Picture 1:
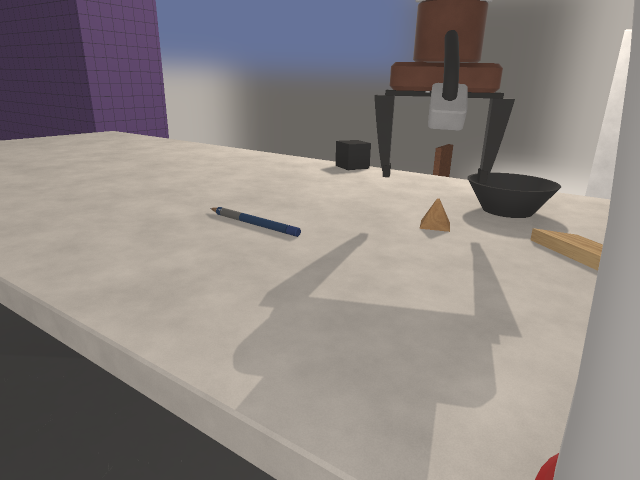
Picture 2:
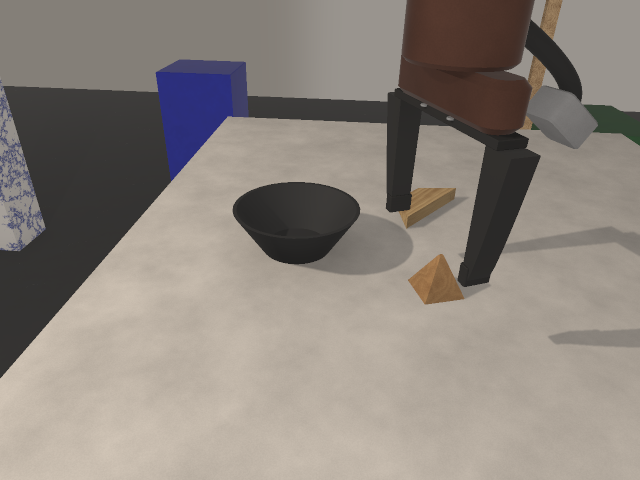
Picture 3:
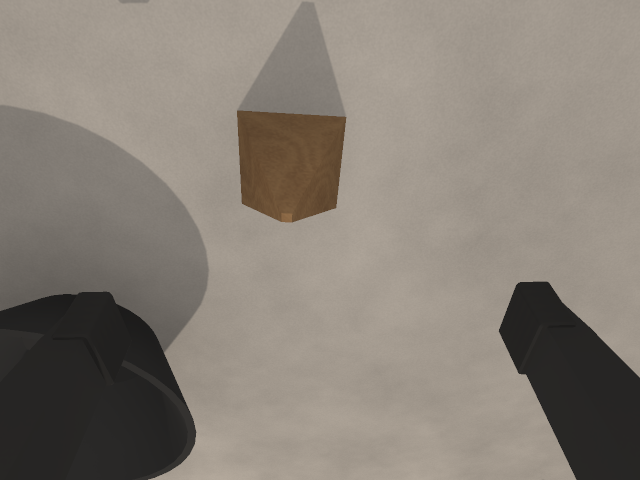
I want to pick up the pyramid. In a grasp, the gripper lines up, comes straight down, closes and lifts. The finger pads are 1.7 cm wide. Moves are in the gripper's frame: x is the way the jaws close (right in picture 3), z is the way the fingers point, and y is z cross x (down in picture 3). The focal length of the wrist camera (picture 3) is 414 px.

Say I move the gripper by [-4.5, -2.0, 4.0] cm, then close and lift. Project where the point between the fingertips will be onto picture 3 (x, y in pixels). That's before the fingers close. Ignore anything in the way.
[170, 178]

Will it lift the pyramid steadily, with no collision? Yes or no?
Yes

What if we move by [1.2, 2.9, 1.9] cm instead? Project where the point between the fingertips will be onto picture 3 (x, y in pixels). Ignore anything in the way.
[349, 328]

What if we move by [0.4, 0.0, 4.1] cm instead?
[324, 224]

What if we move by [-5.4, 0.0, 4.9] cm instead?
[166, 216]

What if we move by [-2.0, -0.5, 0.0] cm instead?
[239, 302]

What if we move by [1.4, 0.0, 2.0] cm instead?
[359, 263]

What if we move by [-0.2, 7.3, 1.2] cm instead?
[312, 414]

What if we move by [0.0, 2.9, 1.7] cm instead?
[316, 332]

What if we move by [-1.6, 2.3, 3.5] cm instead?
[271, 287]
